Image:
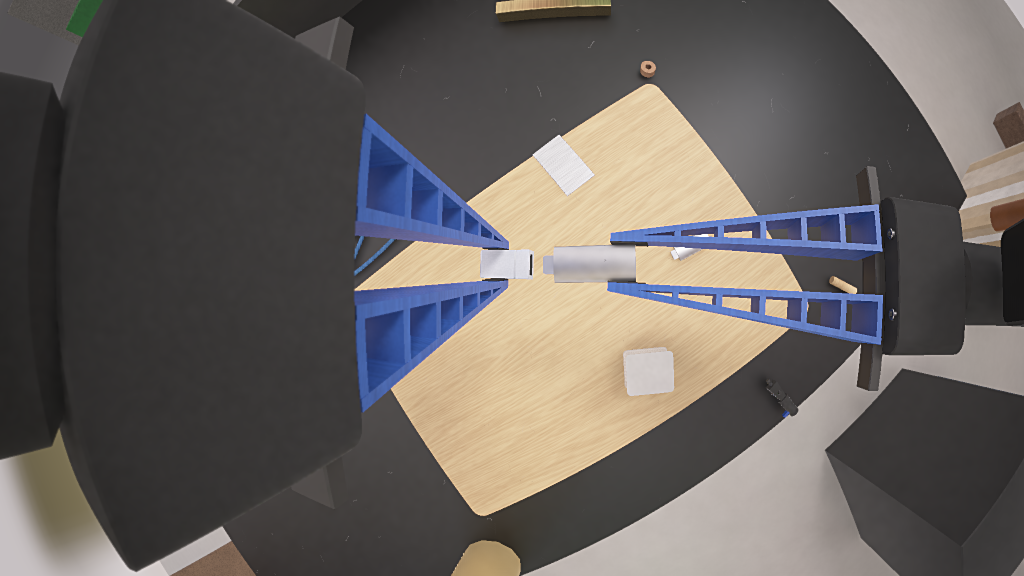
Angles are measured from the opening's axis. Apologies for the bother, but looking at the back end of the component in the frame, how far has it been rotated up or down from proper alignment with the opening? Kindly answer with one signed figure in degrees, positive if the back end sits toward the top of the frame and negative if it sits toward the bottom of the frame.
+2°

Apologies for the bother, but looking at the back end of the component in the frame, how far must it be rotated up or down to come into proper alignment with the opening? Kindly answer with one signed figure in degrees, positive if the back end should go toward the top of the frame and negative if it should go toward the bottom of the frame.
-2°

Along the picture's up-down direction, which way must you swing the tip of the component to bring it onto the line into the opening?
Upward
